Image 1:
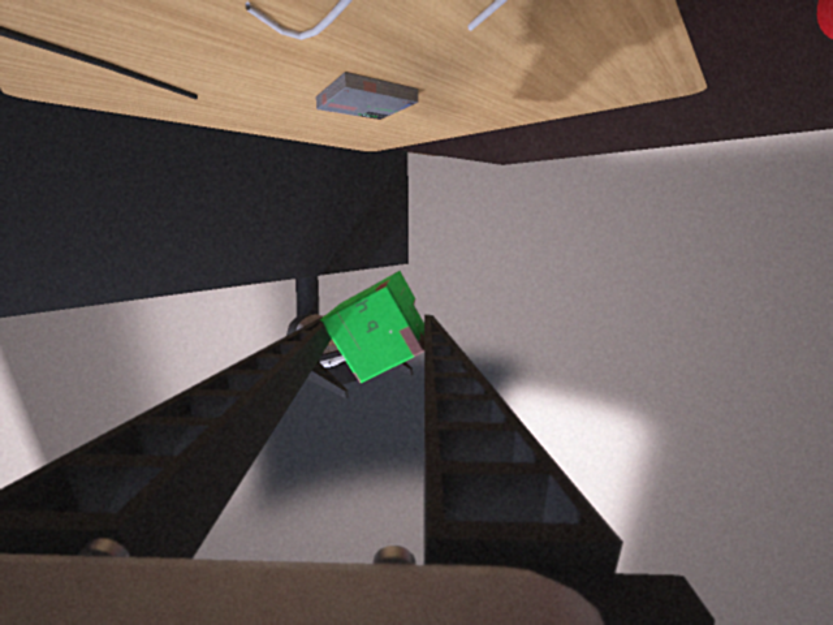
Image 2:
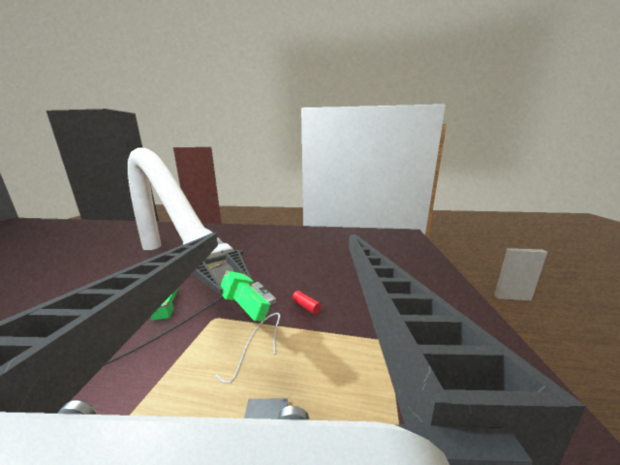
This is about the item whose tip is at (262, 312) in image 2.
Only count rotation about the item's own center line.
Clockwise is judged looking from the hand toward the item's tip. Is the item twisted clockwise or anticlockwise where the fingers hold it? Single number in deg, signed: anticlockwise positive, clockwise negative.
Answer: 29.0

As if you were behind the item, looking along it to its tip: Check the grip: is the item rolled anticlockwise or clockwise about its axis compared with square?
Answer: anticlockwise

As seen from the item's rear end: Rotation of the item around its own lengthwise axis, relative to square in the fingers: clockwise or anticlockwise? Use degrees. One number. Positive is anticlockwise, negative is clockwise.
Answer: 29.0

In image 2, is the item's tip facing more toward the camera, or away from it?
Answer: toward
